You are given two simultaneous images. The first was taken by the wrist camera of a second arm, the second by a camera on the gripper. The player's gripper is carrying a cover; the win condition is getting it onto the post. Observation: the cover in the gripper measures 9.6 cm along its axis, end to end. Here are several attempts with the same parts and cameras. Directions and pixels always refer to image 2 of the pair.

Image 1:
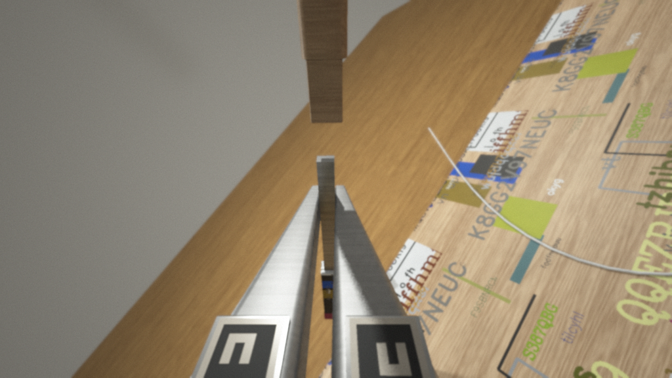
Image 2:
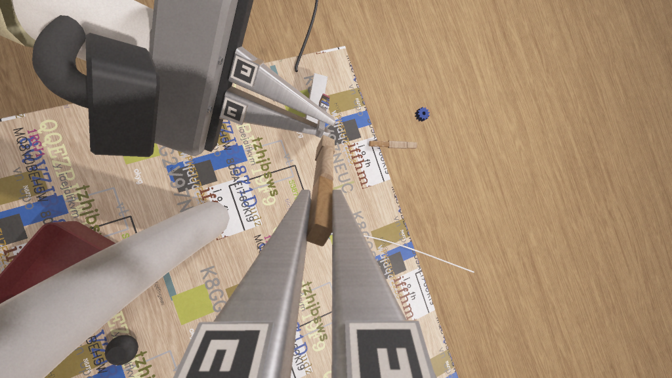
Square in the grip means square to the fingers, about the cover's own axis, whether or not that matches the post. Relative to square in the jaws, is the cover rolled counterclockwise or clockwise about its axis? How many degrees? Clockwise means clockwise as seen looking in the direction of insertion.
26° clockwise

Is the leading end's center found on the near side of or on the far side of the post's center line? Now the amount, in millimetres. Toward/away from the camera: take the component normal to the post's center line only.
2.8 mm to the far side

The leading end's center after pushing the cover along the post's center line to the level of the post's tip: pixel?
(326, 137)

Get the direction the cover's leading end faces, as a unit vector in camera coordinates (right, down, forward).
[-0.01, -0.52, 0.86]

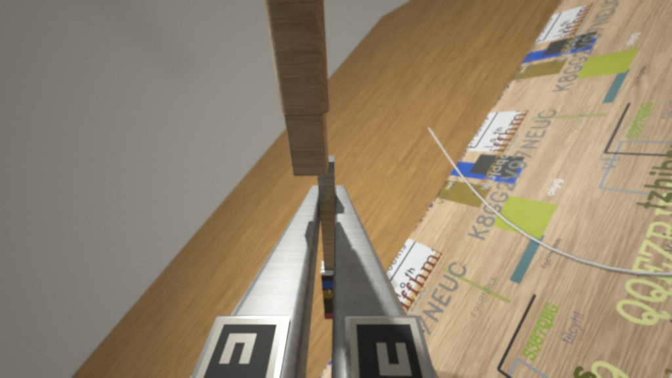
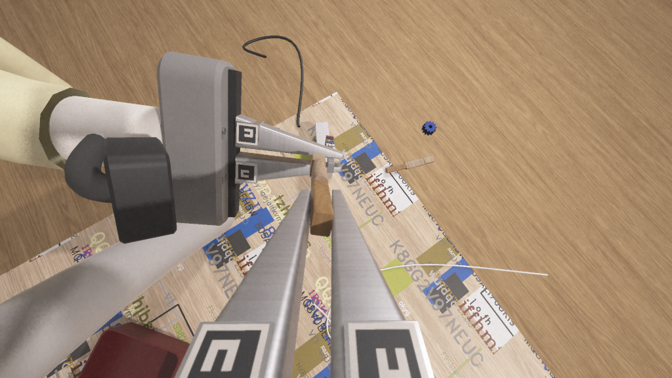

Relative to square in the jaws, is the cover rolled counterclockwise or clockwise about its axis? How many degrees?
11° clockwise

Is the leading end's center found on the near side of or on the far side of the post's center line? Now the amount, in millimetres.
5.4 mm to the near side

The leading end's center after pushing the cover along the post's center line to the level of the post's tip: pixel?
(317, 161)

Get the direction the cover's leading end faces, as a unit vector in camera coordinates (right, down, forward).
[-0.09, -0.35, 0.93]

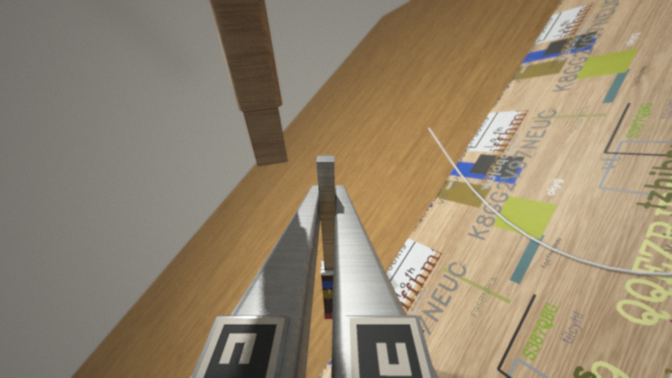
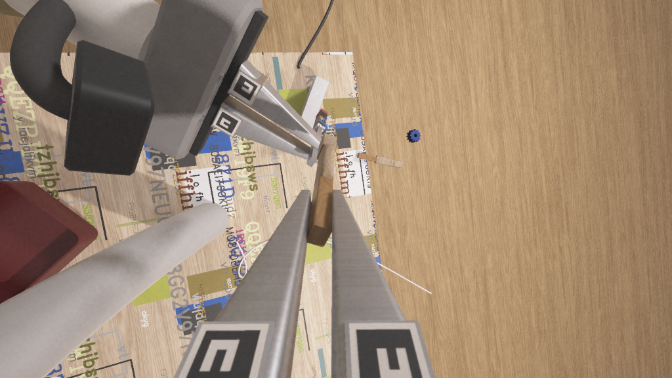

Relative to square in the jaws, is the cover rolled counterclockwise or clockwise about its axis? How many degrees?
23° clockwise

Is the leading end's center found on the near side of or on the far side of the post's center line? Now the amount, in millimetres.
18.5 mm to the near side

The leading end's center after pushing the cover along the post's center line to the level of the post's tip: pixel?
(327, 142)

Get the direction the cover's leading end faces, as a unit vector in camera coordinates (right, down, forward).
[0.01, -0.53, 0.85]

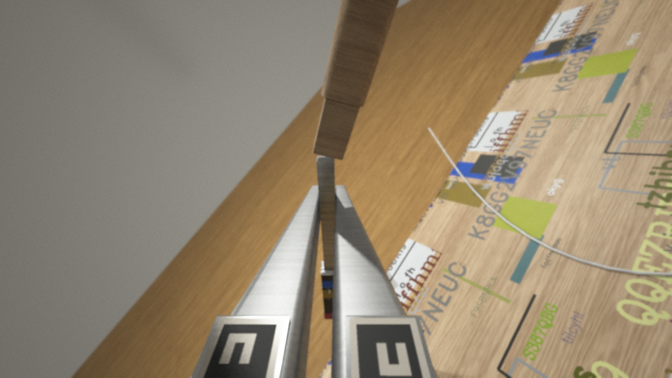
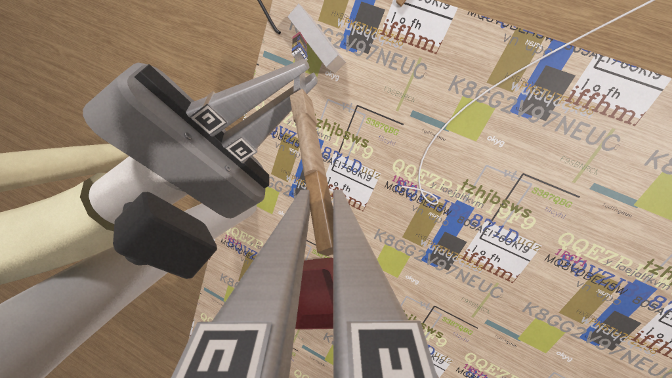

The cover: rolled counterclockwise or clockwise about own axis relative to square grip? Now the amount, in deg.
27° counterclockwise

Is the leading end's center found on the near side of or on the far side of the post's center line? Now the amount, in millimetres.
1.0 mm to the far side

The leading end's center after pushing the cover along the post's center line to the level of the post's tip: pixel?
(301, 95)

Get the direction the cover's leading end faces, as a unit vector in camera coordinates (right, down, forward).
[-0.19, -0.85, 0.49]

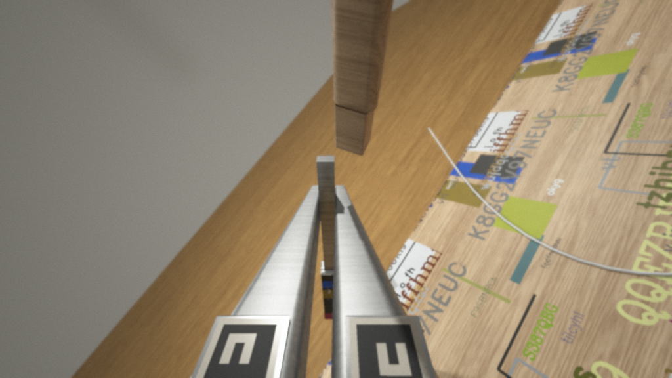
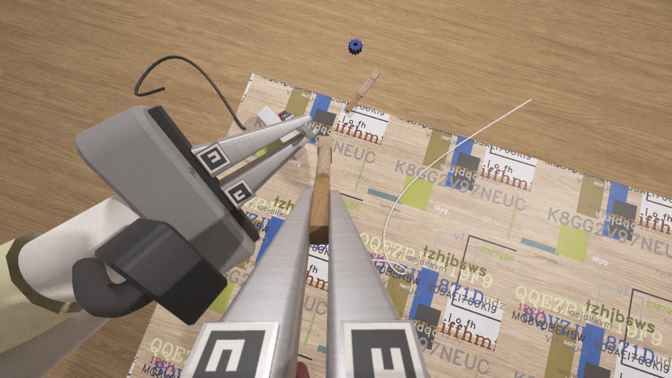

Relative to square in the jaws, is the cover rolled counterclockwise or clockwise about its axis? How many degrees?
0°

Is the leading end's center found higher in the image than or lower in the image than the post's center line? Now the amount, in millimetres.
7.1 mm lower

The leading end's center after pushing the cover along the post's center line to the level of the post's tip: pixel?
(324, 143)

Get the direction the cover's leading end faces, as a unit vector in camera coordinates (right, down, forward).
[-0.01, -0.52, 0.85]

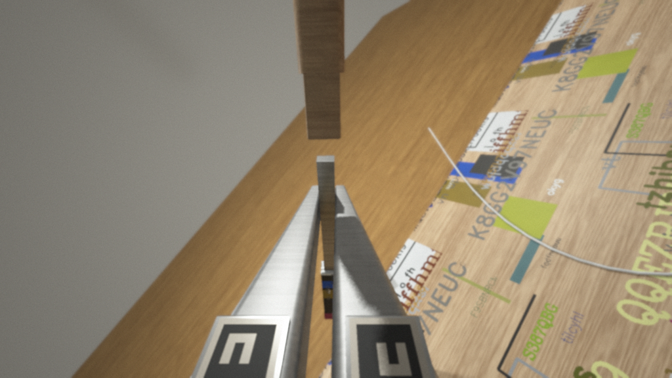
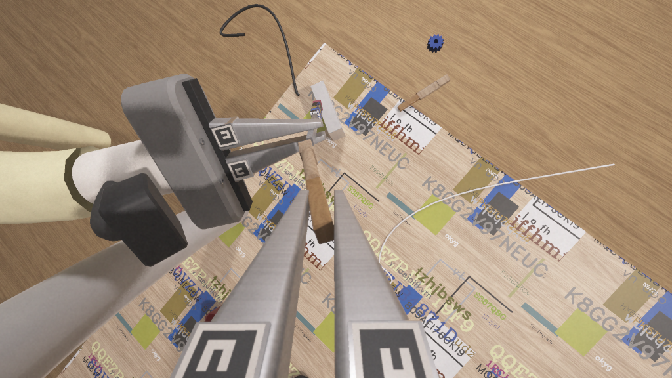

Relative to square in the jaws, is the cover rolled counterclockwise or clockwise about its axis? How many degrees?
14° counterclockwise

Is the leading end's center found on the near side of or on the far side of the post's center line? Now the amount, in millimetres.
1.0 mm to the far side

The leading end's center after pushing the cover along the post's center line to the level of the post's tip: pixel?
(307, 142)

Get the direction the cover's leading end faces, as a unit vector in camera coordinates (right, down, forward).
[-0.17, -0.48, 0.86]
